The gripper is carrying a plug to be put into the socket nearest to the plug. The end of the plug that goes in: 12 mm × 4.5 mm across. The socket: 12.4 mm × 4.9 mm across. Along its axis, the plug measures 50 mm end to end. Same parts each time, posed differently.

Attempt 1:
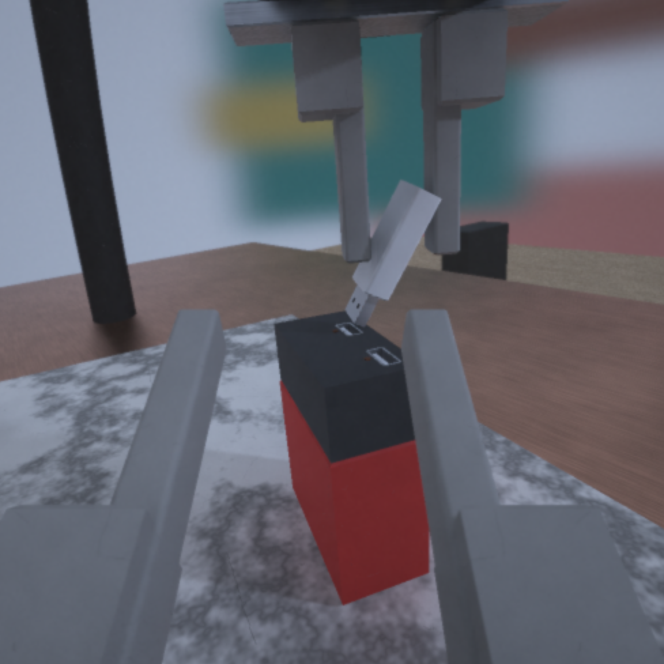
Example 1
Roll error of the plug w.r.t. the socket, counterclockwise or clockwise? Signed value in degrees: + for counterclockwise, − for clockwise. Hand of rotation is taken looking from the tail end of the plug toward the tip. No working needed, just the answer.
-4

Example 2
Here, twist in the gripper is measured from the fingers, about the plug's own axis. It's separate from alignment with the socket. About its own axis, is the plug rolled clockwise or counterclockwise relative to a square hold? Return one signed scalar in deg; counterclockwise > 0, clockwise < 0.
11

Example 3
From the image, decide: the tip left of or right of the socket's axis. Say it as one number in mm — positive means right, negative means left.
2.2

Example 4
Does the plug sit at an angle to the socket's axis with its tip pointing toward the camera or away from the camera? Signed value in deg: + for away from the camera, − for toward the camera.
0

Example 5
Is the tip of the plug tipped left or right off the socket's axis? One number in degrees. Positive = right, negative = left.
-29

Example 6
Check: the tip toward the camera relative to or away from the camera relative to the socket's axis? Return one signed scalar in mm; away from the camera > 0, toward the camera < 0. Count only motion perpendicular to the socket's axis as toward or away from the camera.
-0.3
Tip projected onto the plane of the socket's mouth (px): (355, 328)
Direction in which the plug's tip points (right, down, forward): [-0.42, 0.86, 0.30]
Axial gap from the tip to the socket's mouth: 3.9 mm

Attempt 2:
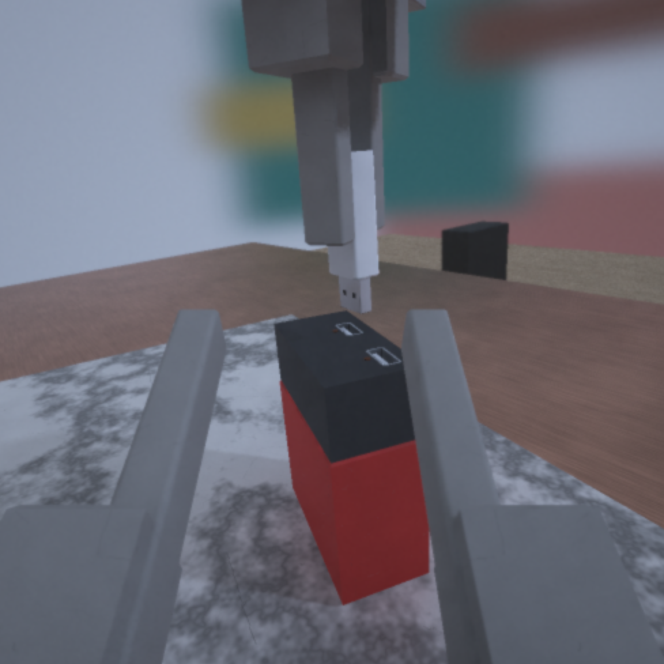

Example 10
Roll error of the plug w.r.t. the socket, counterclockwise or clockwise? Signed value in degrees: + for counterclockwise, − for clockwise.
13

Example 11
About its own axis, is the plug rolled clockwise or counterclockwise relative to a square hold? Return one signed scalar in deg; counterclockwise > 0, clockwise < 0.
-29

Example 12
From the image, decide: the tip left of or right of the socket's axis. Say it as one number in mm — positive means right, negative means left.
2.9

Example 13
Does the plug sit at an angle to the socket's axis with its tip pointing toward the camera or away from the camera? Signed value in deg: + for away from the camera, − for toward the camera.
0

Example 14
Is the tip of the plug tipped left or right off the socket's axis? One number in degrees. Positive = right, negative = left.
0

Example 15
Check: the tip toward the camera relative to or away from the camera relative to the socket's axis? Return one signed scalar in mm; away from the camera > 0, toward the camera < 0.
-9.3
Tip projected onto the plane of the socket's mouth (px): (357, 337)
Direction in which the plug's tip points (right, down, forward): [0.08, 0.95, 0.31]
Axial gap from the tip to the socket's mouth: 10.3 mm

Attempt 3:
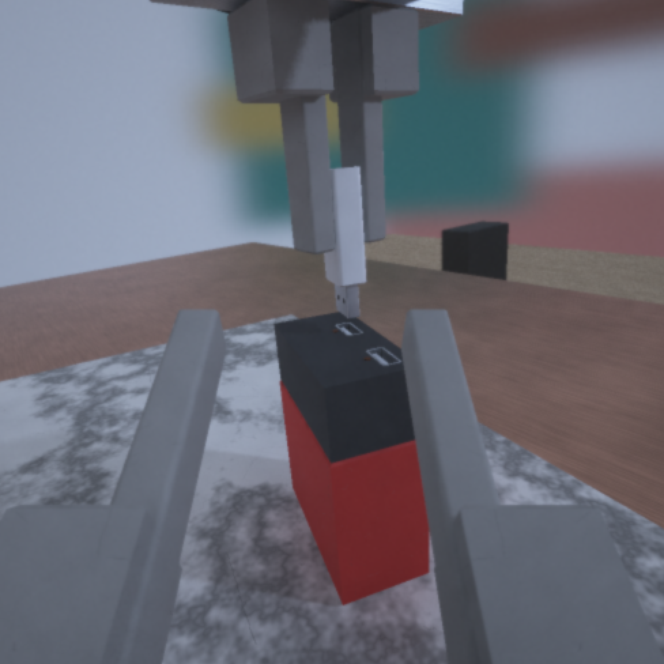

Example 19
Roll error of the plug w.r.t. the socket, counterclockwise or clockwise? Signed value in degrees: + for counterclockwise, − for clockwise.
0

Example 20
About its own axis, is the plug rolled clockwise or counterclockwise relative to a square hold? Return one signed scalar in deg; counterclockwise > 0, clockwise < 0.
-17

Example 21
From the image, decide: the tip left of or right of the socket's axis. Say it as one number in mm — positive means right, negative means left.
0.1

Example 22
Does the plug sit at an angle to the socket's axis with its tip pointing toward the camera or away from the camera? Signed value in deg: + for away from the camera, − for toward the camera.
0

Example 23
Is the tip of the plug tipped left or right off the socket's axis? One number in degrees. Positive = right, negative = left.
0

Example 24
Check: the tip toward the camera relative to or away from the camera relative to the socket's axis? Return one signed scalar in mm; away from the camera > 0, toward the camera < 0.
-0.1
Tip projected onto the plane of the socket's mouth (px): (349, 329)
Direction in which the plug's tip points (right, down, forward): [0.08, 0.95, 0.32]
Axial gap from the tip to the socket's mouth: 6.0 mm
